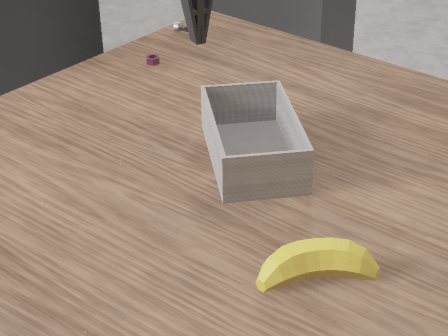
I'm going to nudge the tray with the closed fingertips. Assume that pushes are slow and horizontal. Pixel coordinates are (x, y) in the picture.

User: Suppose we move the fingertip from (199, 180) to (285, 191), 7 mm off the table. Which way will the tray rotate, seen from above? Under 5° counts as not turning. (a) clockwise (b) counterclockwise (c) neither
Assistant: b
